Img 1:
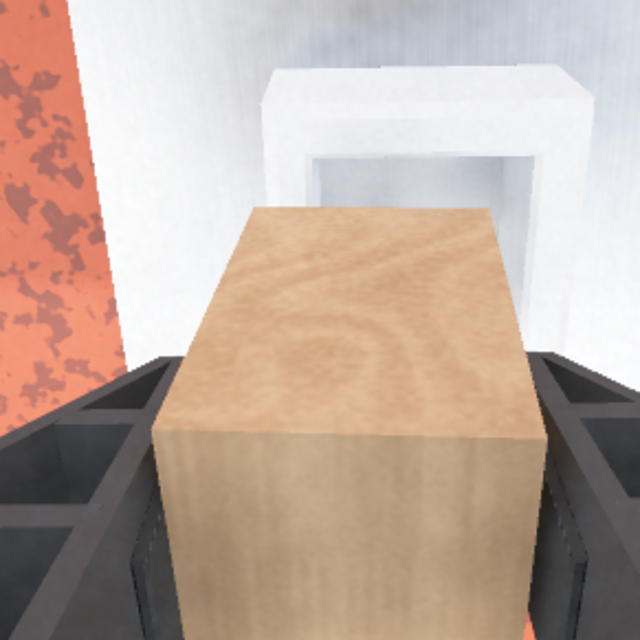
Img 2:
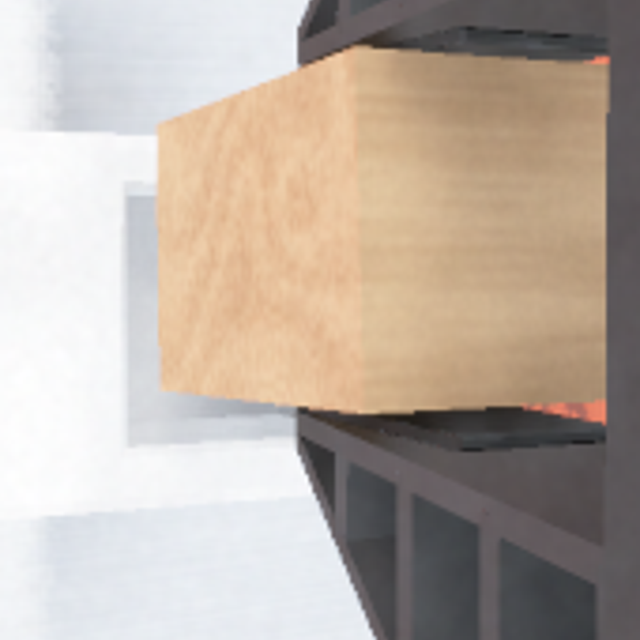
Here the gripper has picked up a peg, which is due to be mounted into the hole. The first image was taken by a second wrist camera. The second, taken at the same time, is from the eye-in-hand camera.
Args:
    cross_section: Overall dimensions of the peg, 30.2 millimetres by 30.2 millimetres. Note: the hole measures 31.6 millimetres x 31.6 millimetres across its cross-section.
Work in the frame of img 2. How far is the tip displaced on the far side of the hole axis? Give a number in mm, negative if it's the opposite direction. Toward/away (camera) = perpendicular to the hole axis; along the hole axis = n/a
-2
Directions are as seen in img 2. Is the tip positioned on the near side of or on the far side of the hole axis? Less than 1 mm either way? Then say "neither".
Near side
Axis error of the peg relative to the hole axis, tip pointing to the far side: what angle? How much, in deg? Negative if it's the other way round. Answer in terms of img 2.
1
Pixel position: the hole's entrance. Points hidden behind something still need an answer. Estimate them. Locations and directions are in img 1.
(421,261)
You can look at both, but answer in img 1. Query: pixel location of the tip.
(370,311)
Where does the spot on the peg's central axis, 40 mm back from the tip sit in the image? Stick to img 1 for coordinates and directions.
(354,512)
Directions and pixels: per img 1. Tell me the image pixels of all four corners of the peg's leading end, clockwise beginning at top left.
(253,206), (489,207), (476,405), (268,400)
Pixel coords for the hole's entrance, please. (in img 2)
(247,316)
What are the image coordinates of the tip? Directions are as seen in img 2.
(278,256)
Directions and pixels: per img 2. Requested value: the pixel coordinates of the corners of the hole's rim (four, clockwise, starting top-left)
(129,189), (357,194), (356,435), (128,448)
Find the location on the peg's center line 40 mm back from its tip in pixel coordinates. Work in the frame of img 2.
(462,236)
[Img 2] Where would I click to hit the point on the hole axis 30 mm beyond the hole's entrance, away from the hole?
(361,331)
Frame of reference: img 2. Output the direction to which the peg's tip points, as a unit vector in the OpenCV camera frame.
[-0.41, 0.06, 0.91]
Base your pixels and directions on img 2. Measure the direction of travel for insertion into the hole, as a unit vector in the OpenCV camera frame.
[-0.41, 0.00, 0.91]
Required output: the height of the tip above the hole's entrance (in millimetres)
12 mm
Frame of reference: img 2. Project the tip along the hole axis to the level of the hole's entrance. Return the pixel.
(235,255)
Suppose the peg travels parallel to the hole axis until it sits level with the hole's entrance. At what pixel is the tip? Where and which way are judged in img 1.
(369,272)
